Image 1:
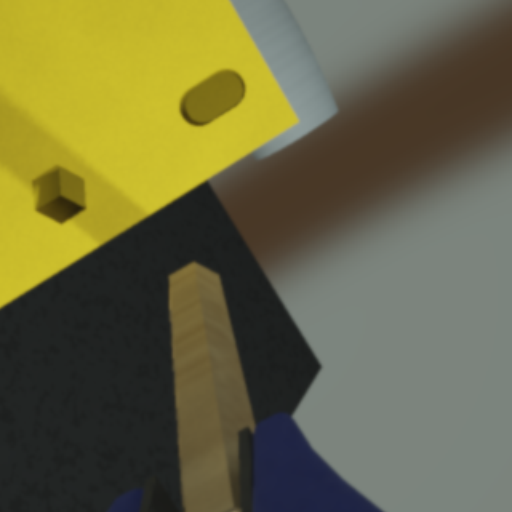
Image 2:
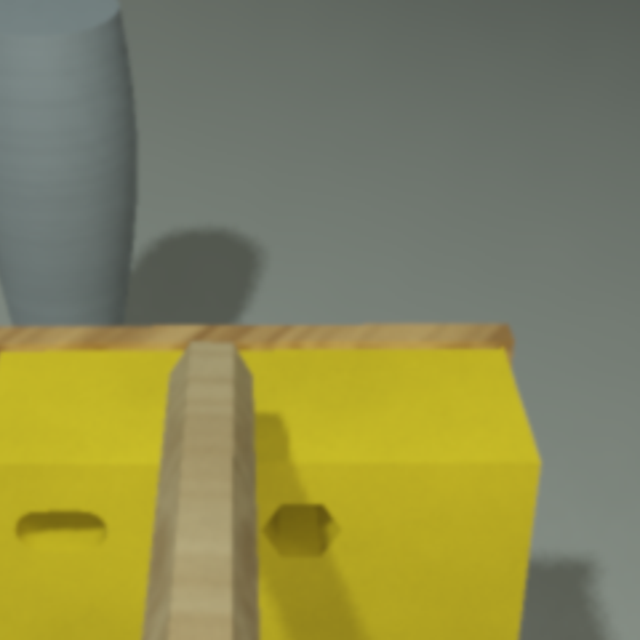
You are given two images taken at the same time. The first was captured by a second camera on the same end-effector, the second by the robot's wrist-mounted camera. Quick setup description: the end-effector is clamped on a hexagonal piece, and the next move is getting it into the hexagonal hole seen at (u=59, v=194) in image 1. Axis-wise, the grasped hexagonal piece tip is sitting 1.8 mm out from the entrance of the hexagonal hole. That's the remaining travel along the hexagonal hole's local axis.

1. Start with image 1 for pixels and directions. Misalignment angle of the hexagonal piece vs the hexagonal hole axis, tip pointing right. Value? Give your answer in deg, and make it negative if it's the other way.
-5.2
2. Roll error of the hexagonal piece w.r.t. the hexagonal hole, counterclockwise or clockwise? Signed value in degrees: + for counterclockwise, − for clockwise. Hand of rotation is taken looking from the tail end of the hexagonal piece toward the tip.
-1.9
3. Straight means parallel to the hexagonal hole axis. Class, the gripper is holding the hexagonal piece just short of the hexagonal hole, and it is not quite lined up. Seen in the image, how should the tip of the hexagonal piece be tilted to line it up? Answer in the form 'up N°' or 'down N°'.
down 7.4°
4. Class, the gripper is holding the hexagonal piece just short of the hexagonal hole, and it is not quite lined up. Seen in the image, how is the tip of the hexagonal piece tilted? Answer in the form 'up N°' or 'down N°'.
up 7.4°
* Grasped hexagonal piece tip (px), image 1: (194, 288)
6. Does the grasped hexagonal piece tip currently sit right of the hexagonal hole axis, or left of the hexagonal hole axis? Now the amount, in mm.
27.2 mm right
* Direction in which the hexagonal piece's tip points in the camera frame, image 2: [0.03, -0.32, 0.95]
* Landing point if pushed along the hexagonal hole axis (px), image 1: (194, 286)
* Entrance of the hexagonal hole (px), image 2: (301, 530)
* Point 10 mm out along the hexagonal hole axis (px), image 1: (48, 200)
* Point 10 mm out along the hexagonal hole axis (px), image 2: (305, 578)
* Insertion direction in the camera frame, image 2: [0.02, -0.46, 0.89]
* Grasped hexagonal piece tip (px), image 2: (211, 373)
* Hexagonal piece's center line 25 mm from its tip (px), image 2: (207, 468)
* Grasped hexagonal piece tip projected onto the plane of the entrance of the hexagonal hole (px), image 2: (211, 366)
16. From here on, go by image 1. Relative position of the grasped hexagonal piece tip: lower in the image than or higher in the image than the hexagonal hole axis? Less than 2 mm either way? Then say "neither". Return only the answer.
Lower
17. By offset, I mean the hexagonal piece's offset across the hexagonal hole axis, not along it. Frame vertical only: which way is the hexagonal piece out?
Toward the bottom
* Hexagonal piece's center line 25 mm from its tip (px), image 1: (201, 338)
